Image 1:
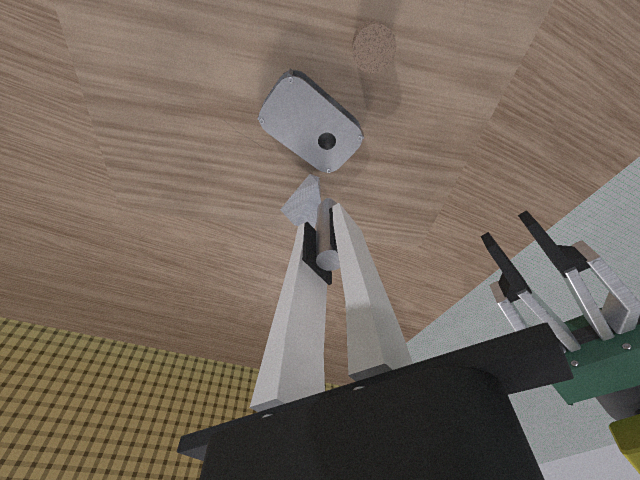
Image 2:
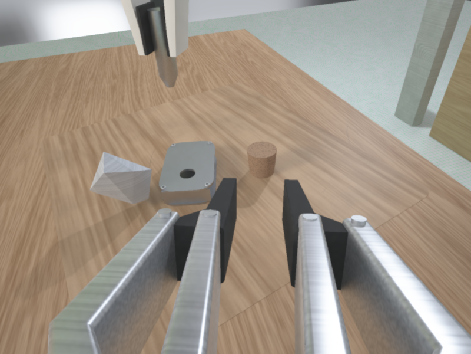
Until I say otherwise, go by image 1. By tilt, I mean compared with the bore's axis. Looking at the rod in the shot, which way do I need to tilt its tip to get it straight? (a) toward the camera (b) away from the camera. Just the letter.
a
